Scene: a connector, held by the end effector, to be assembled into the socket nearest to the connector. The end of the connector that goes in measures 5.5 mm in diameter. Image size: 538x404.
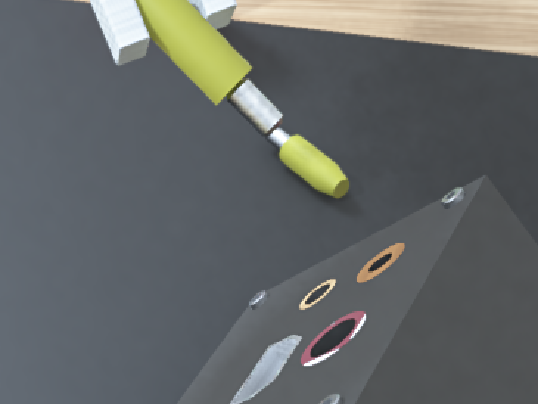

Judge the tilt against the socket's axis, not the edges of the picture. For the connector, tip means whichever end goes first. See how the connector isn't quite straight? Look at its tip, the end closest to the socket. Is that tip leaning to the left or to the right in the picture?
Right

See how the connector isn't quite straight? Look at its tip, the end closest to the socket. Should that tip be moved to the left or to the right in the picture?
Left

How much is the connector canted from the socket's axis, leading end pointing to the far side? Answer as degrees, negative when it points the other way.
-5

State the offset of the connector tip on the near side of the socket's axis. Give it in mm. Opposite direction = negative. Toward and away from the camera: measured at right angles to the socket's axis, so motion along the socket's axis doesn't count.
0
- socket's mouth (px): (380, 262)
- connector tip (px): (275, 129)
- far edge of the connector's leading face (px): (275, 128)
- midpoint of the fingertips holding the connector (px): (176, 35)
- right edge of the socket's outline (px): (392, 253)
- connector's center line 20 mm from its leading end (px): (199, 51)
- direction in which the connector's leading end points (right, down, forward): [0.71, 0.68, 0.17]
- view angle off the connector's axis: 87°
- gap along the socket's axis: 33 mm
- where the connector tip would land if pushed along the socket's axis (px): (380, 262)
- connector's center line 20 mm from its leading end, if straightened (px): (208, 43)
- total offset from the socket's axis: 0 mm
